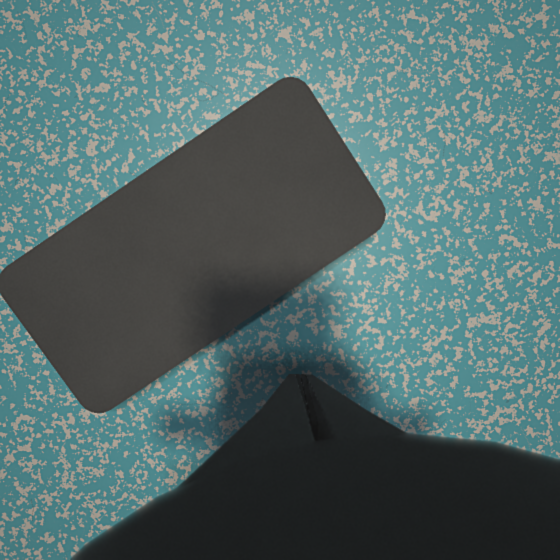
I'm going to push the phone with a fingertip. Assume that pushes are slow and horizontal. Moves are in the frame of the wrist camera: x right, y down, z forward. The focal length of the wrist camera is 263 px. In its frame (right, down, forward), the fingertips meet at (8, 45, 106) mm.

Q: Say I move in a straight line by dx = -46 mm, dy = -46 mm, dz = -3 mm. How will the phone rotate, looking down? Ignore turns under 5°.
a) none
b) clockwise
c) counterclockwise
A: b

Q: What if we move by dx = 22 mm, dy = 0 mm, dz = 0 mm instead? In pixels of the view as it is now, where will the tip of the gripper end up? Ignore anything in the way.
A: (355, 391)

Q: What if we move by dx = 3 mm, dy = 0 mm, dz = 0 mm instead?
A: (306, 391)
